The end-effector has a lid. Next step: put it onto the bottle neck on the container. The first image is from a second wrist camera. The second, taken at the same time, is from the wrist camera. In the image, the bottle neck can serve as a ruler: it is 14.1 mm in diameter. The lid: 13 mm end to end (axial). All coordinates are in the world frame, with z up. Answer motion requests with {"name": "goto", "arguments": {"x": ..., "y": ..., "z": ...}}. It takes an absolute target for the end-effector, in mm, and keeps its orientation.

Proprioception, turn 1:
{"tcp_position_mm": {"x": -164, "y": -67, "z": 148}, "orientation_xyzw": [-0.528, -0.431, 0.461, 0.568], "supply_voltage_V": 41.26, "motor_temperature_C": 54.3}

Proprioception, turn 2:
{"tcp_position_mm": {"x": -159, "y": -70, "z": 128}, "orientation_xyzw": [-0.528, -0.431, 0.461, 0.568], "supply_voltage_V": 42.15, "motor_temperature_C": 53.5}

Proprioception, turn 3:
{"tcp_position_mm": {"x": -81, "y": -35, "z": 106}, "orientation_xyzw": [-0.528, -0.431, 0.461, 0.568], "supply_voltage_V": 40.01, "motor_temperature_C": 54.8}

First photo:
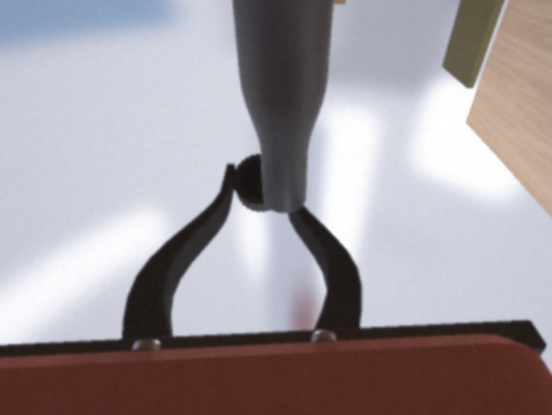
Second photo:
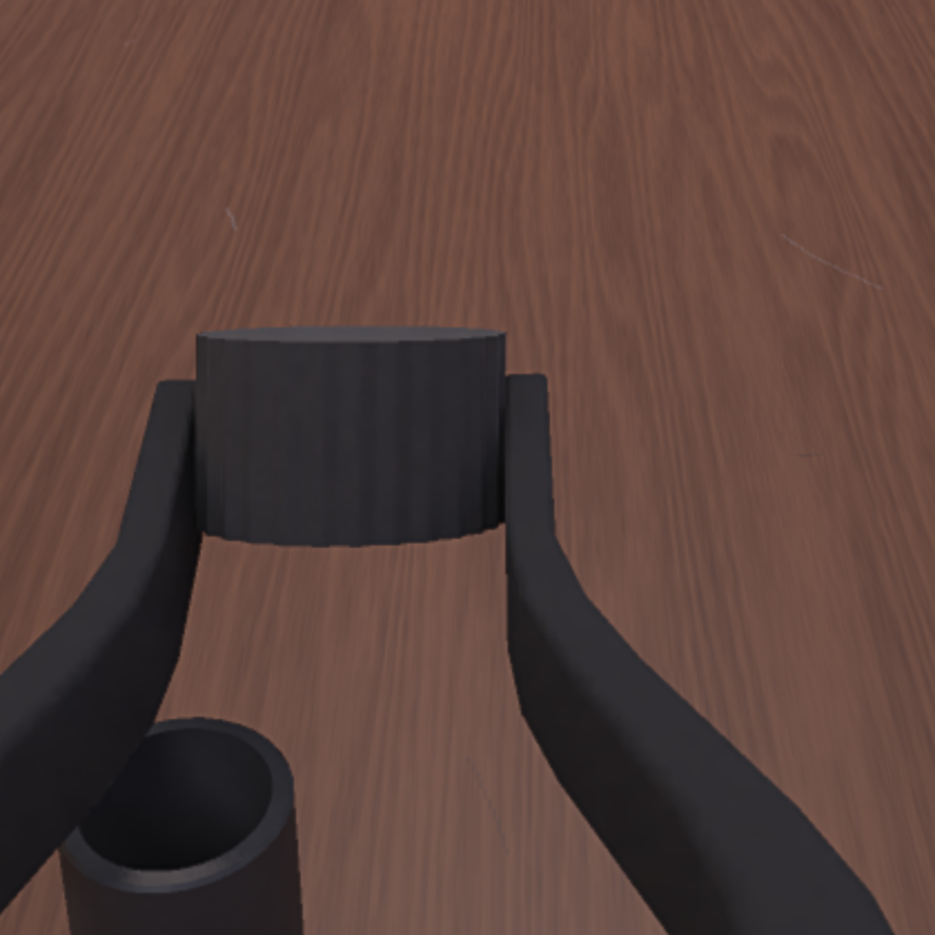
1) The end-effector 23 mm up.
{"name": "goto", "arguments": {"x": -81, "y": -35, "z": 129}}
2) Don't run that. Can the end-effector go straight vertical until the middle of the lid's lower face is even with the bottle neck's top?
{"name": "goto", "arguments": {"x": -81, "y": -35, "z": 99}}
